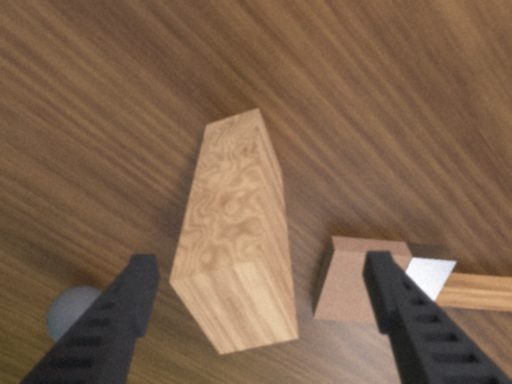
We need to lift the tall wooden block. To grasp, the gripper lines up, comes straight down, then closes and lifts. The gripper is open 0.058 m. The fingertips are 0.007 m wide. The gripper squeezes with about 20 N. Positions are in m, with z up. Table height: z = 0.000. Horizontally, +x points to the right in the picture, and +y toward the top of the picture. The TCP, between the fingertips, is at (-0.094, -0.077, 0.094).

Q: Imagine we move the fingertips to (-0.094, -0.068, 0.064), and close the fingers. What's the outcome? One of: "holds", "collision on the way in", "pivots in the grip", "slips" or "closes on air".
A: slips
